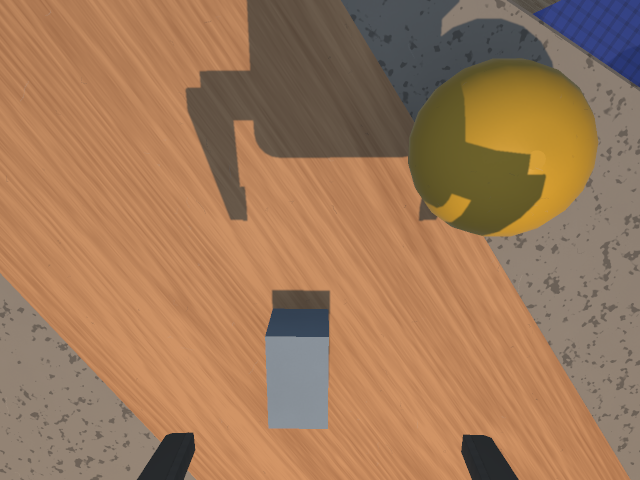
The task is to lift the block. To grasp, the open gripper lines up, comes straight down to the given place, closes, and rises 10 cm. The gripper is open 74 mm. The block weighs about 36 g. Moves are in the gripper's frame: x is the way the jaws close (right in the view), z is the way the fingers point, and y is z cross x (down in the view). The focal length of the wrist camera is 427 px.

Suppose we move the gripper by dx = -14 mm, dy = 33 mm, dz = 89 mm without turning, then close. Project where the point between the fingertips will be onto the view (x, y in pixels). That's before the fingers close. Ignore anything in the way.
[299, 365]

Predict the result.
It's held firmly, and lifts cleanly.

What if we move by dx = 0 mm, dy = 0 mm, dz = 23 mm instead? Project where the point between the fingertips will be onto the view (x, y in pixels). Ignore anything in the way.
[327, 390]

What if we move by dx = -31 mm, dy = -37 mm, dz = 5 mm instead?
[209, 313]
